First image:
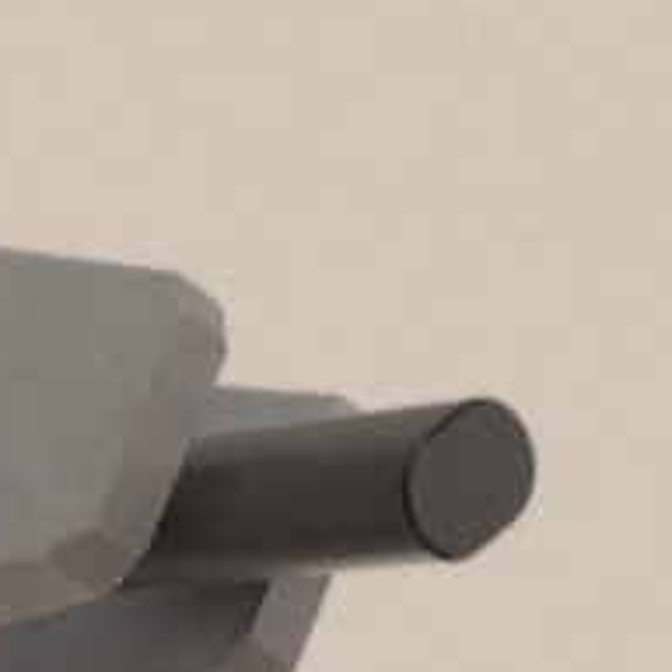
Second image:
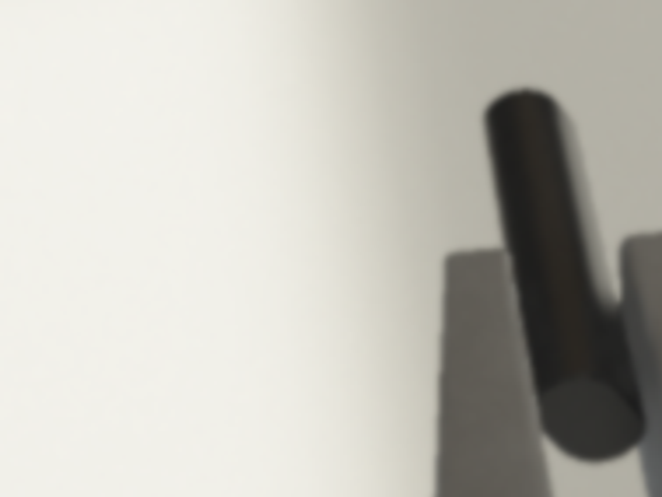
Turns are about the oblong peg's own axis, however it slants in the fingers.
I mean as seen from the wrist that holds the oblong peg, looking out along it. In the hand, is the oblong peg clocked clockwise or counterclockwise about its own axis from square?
Counterclockwise
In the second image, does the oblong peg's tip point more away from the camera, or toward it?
Away
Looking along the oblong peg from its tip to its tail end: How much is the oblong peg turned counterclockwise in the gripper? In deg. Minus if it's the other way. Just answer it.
-27.7
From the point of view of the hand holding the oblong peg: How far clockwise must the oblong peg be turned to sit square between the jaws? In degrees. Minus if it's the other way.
27.7
